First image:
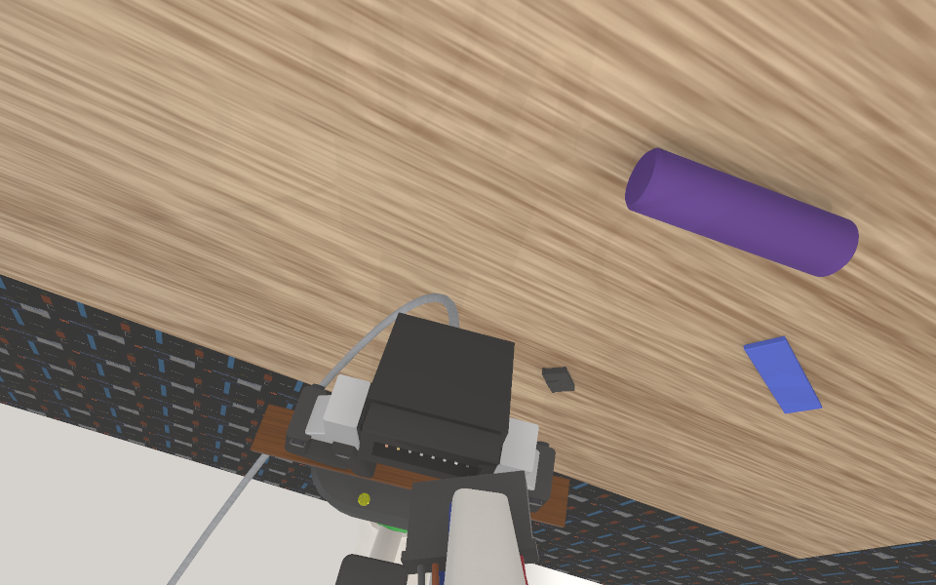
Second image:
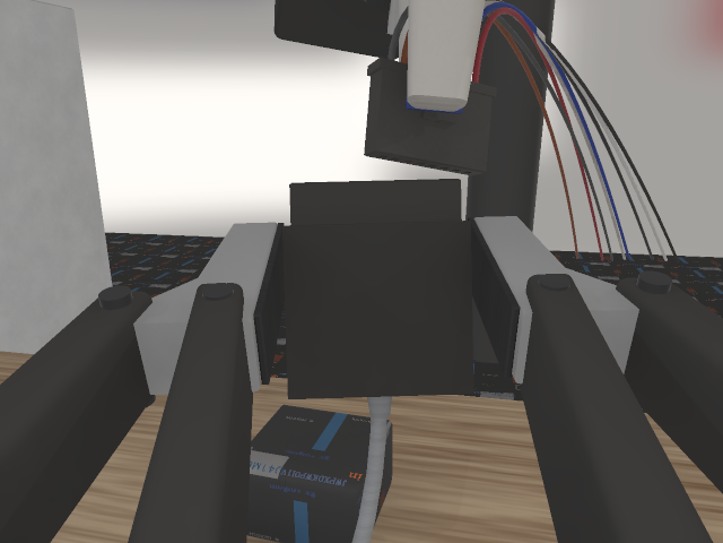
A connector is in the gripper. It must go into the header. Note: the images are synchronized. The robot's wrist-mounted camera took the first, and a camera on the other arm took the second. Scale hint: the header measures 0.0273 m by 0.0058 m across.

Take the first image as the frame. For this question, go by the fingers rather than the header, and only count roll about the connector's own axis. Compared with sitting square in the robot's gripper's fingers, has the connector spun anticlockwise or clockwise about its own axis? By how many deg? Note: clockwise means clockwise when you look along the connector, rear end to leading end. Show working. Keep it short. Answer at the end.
Across its leading end, its midline runs from [415, 488] to [525, 476]
Square in the fingers, that would run from [414, 474] to [523, 490]
So it's rolled about 24° anticlockwise
Final answer: Anticlockwise, 24°
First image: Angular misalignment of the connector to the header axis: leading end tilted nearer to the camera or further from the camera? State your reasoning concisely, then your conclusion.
Leading end at [469, 482]
10 mm back along its center line: [470, 521]
If it were straight, that would be at [464, 522]
The difference has a component of 1.1 px nearer to the camera
At about 2.33 px/mm, that's 1.1 / 2.33 = 0.5 mm
Its rear end leans asin(0.5 / 10) = 3° that way, so its leading end points further from the camera
Final answer: Further
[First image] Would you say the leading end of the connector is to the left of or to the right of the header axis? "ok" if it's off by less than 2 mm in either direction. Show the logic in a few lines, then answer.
Leading end at [469, 482], header at [426, 461]
Gap along the axis ≈ 3.9 mm
Pushed straight in, it lands at [471, 468]
Its miss has a component of 46.2 px to the right
Scale that way ≈ 4.03 px/mm
Offset = 46.2 / 4.03 = 11.5 mm
Final answer: Right
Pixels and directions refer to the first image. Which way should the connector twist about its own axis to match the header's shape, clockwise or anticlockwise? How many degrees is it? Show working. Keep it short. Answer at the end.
Across its leading end, its midline runs from [415, 488] to [525, 476]
Matched to the header, that would run from [414, 474] to [523, 490]
So it's rolled about 24° anticlockwise
Final answer: Clockwise, 24°
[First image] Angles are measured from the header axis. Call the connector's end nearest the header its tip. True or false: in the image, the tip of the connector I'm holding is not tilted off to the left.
False
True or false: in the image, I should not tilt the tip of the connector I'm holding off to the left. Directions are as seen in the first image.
True
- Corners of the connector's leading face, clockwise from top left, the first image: [412, 481], [524, 469], [526, 483], [418, 494]
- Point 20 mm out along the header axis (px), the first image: [408, 541]
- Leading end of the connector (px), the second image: [426, 164]
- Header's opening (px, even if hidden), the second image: [374, 183]
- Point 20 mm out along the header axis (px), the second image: [371, 87]
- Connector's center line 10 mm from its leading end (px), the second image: [430, 118]
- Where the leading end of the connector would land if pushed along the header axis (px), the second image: [426, 183]
